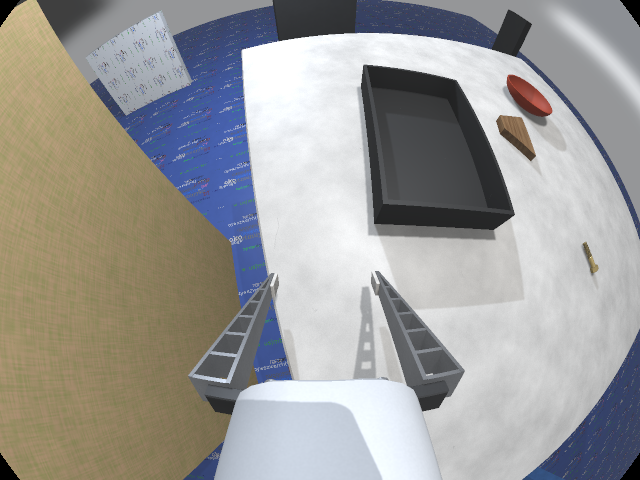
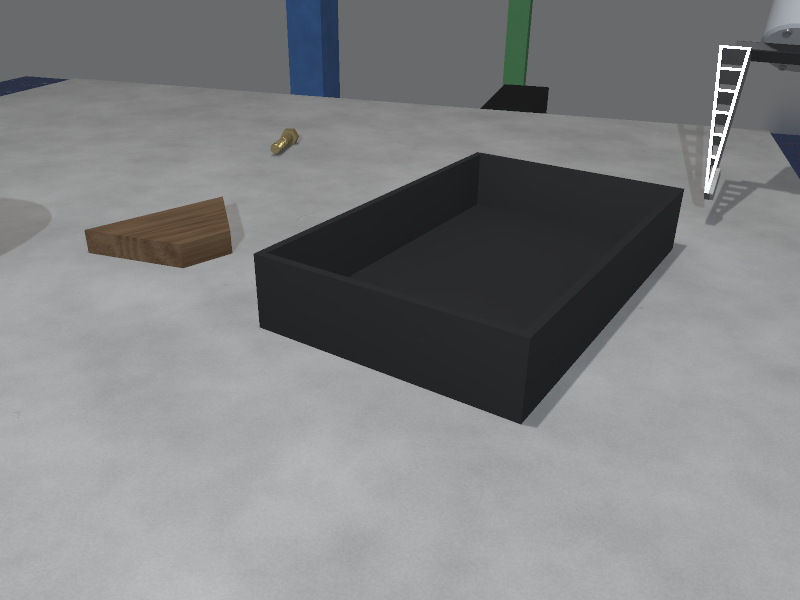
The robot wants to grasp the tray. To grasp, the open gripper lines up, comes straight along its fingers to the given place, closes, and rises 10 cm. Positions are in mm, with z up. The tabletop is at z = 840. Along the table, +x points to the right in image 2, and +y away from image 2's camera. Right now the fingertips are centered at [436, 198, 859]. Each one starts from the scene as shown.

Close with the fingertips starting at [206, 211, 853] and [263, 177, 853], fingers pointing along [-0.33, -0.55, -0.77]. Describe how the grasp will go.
It's held firmly, and lifts cleanly.

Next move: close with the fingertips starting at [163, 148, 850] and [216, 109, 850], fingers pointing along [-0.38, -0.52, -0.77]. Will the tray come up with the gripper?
Yes.

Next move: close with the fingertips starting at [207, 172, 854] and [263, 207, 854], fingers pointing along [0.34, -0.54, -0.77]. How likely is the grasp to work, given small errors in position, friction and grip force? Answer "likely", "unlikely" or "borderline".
unlikely

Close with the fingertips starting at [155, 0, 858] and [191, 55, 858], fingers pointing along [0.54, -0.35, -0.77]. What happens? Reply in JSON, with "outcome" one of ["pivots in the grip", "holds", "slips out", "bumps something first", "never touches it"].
{"outcome": "bumps something first"}

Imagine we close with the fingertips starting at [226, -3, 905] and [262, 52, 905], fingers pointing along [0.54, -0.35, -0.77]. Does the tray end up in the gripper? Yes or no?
No

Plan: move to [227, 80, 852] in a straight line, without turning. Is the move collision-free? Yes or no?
No

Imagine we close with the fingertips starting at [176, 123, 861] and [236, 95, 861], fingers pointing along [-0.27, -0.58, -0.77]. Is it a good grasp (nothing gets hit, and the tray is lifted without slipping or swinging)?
Yes

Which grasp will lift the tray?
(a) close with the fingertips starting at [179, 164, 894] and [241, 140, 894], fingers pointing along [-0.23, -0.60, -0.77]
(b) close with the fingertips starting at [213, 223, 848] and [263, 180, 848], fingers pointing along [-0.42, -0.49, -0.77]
(b)

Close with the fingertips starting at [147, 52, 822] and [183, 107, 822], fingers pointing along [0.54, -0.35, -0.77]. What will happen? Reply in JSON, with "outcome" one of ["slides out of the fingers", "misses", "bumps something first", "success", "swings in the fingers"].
{"outcome": "bumps something first"}
